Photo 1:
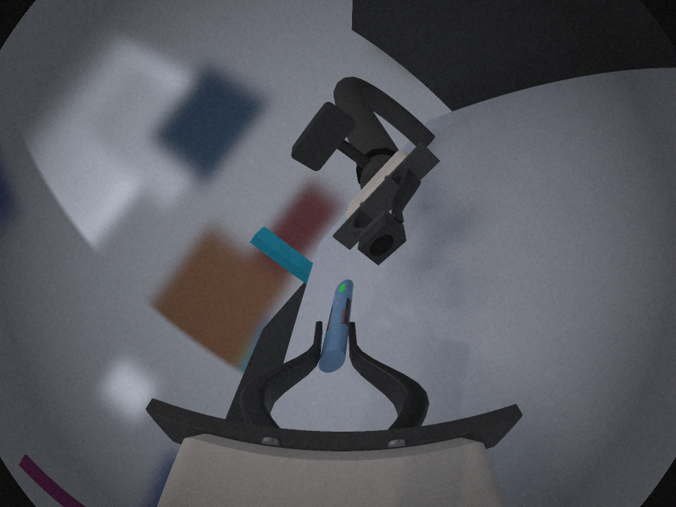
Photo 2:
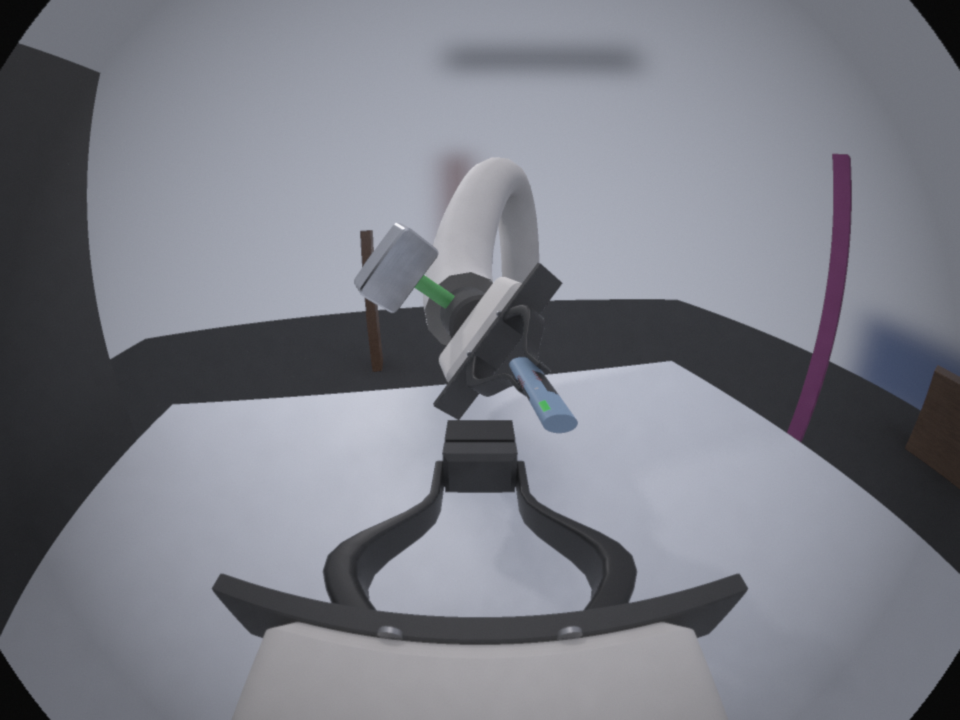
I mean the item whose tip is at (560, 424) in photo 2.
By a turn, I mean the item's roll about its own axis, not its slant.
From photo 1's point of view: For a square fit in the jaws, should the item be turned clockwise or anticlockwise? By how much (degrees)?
25.9° anticlockwise

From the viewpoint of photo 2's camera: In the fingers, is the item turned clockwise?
no

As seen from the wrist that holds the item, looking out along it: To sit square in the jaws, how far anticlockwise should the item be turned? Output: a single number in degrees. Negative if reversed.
25.9

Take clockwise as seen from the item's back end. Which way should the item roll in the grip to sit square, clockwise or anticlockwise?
anticlockwise
